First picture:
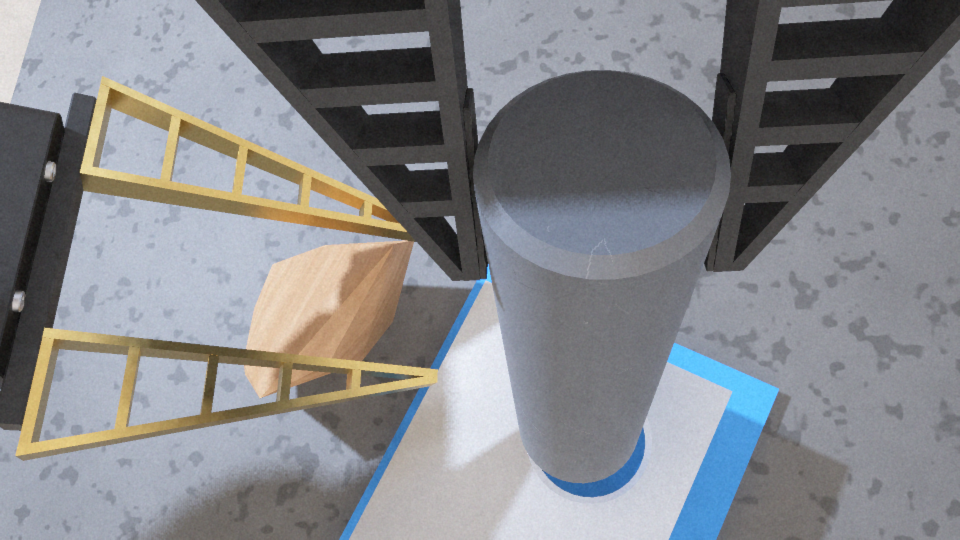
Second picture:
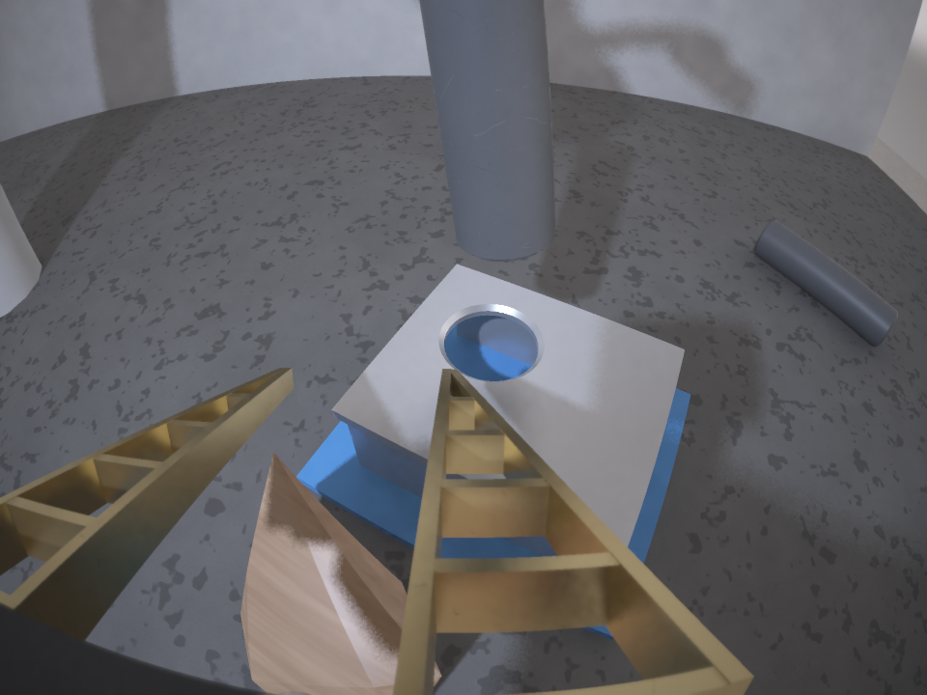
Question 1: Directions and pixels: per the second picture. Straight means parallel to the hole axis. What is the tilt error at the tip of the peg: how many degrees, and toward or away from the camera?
4.4° toward the camera
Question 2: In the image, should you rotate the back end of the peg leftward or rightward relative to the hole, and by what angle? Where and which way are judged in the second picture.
Rightward, 9.2°
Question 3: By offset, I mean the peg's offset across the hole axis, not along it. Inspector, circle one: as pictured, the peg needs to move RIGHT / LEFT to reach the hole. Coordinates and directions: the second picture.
Left
